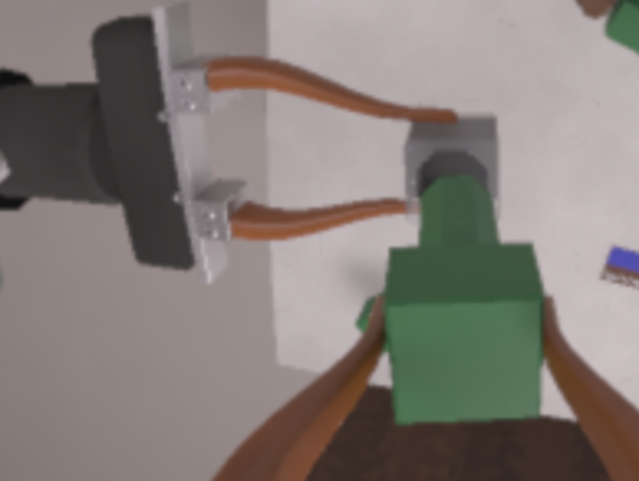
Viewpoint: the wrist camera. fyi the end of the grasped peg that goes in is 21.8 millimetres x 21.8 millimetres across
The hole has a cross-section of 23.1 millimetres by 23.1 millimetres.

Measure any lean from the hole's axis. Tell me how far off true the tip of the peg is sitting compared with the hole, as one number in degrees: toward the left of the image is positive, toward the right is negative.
3.3°
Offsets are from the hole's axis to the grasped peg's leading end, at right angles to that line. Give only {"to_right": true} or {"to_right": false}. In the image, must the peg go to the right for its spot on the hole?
{"to_right": false}
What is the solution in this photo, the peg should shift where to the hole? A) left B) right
A
